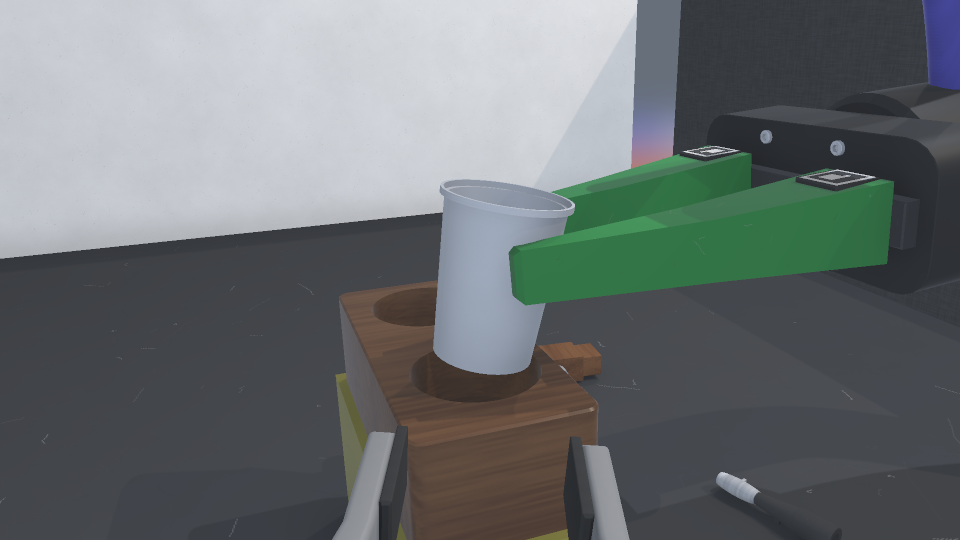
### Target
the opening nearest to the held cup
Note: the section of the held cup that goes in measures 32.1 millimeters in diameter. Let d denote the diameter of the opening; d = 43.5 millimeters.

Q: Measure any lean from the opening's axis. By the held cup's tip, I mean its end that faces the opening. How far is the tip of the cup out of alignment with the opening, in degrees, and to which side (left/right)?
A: 10 degrees, left
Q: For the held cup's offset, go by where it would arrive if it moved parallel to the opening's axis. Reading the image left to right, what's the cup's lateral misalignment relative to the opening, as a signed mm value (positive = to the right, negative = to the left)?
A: +2.2 mm
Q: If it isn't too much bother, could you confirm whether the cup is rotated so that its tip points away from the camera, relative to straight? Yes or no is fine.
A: No
